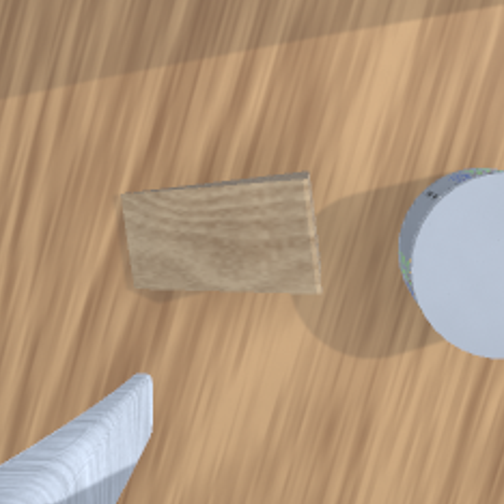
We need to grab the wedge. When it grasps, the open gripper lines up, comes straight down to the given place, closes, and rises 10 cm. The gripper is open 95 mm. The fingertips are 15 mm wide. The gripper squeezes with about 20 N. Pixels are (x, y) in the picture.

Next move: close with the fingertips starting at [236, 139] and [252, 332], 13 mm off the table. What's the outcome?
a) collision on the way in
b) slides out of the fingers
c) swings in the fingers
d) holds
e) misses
d
